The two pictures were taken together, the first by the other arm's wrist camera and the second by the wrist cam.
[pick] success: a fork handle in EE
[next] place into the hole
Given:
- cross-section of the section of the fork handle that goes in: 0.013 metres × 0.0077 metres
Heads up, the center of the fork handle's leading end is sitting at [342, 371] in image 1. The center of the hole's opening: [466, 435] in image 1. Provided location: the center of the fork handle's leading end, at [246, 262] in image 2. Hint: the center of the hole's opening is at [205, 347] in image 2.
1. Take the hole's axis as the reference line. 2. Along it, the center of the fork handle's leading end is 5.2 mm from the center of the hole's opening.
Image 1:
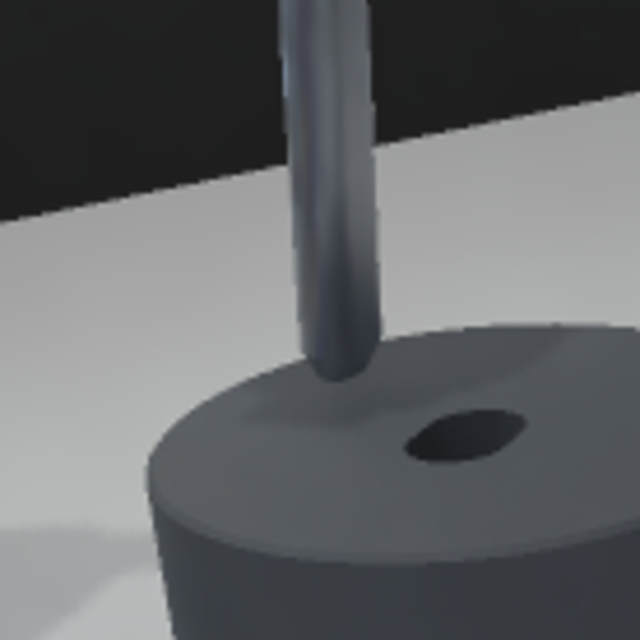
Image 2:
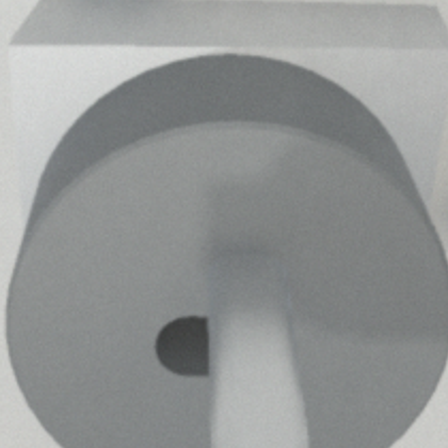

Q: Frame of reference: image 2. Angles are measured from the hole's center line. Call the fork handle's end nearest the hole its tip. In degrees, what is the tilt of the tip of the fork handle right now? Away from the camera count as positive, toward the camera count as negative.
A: -5°
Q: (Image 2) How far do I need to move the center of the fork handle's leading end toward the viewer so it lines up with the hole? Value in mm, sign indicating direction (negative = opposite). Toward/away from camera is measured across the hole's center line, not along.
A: -19.1
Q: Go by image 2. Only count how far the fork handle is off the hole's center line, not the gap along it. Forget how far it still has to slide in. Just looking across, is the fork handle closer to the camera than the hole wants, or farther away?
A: closer
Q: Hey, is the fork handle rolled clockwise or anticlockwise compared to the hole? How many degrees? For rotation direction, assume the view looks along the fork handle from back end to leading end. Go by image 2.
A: Clockwise, 2°
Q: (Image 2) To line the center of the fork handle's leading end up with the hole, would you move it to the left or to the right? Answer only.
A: Left
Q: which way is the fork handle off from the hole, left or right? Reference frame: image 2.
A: right
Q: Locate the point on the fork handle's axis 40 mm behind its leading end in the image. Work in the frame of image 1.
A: [326, 60]
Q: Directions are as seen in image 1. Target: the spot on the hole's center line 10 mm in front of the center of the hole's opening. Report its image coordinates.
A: [457, 359]
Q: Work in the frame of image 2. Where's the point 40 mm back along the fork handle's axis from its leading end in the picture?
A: [257, 420]
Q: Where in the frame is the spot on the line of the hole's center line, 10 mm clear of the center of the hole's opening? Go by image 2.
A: [205, 377]
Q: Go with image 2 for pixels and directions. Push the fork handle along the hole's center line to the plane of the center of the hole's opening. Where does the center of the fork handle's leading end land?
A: [244, 248]
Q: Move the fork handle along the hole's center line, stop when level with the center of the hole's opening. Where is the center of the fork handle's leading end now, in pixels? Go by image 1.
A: [348, 408]
